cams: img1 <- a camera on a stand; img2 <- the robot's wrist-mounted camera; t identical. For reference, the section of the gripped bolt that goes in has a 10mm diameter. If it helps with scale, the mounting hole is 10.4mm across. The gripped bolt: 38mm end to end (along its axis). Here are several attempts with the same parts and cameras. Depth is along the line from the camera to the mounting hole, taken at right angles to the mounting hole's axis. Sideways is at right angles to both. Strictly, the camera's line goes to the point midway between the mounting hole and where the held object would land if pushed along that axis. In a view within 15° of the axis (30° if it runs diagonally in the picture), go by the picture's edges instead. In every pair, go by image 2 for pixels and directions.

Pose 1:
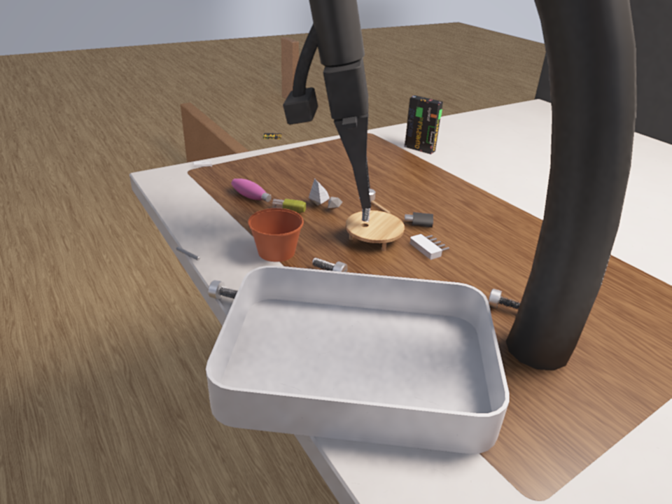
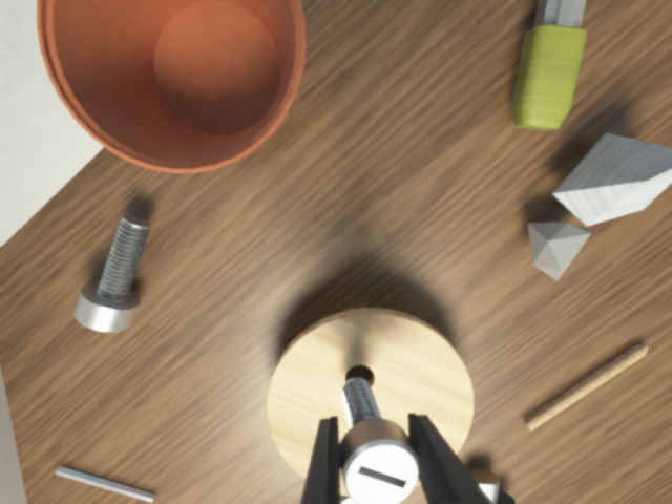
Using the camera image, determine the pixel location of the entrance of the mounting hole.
[360, 378]
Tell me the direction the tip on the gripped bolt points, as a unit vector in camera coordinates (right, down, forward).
[-0.12, -0.22, 0.97]

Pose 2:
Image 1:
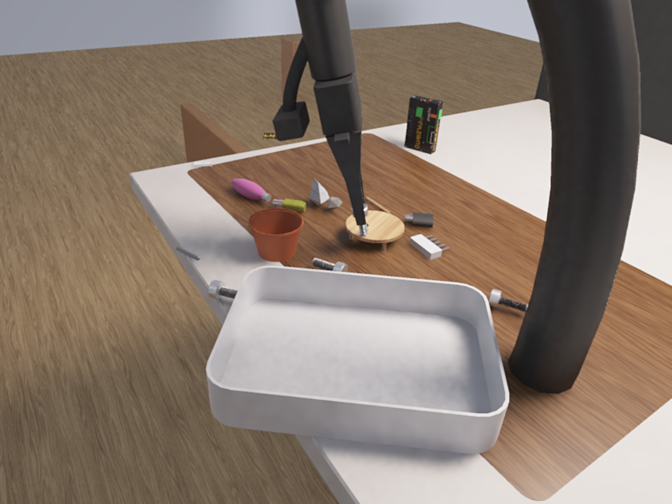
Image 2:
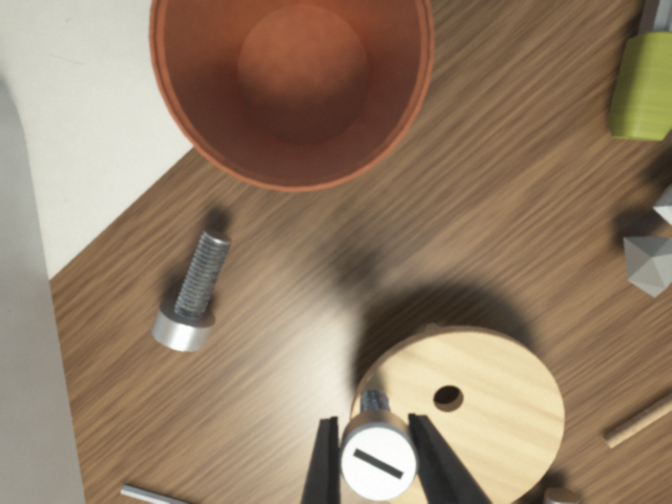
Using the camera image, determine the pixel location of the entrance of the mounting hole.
[448, 398]
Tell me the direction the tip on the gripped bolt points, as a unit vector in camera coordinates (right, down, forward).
[0.07, -0.02, 1.00]

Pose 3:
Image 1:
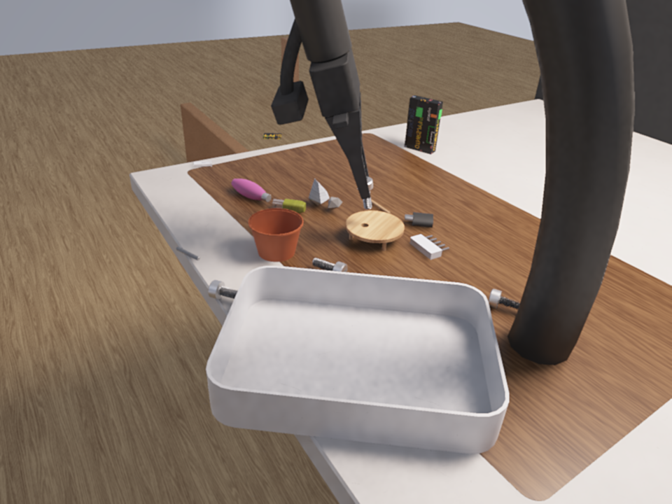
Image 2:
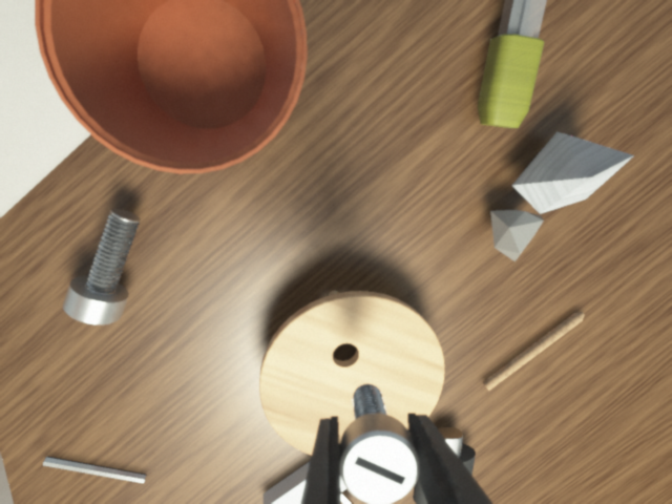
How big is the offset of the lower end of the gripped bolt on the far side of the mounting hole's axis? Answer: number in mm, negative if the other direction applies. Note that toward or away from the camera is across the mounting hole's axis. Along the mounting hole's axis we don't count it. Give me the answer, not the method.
2.8
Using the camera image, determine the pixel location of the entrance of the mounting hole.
[345, 355]
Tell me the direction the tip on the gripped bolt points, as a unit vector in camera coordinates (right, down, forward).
[-0.01, -0.12, 0.99]

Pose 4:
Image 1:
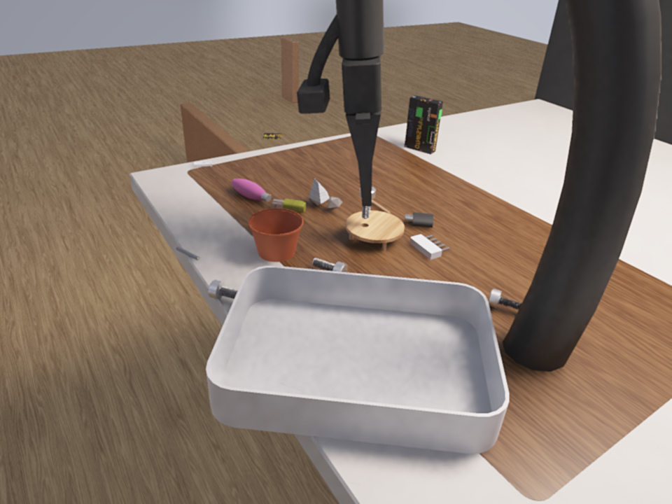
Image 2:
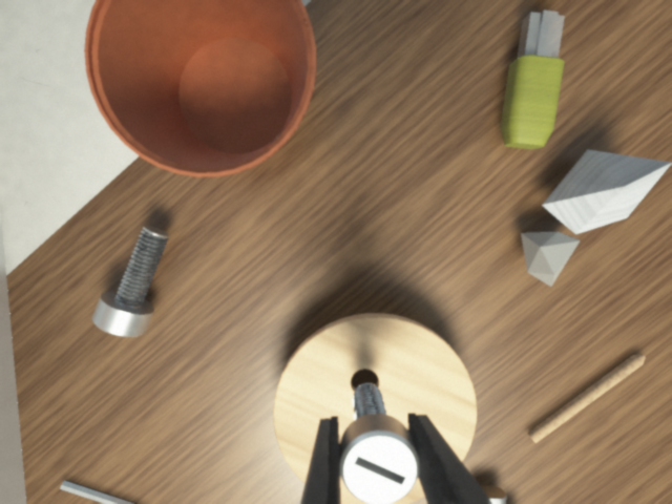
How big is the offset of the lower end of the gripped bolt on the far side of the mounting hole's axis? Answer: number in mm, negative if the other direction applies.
0.0
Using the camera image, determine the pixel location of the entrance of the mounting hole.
[364, 382]
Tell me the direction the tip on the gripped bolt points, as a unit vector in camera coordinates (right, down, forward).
[-0.01, -0.12, 0.99]

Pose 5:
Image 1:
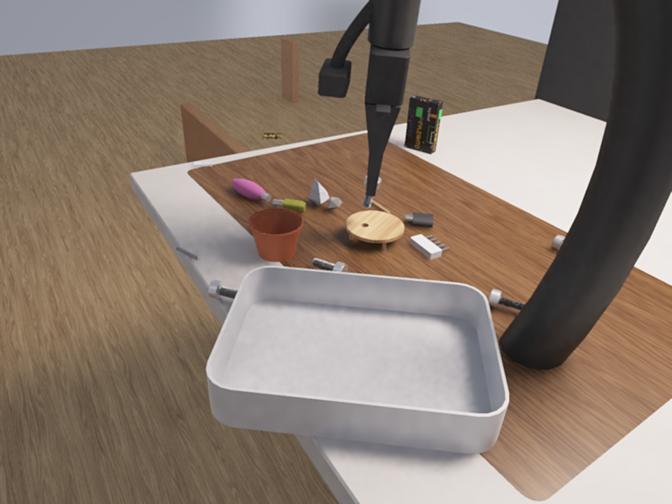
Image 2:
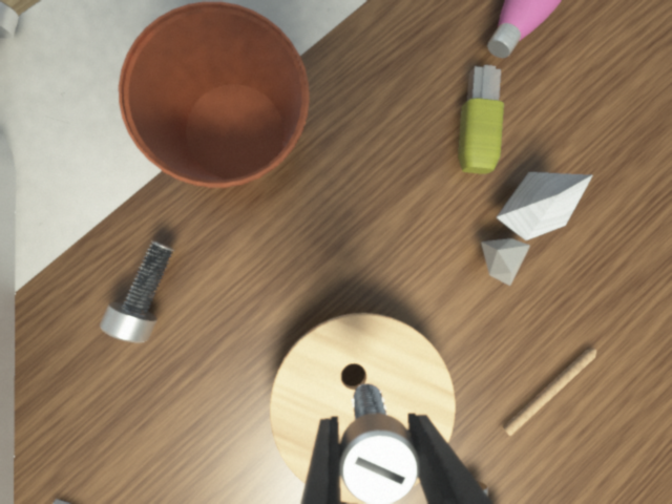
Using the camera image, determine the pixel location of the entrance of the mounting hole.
[353, 376]
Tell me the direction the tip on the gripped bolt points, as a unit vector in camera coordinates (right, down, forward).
[-0.01, -0.12, 0.99]
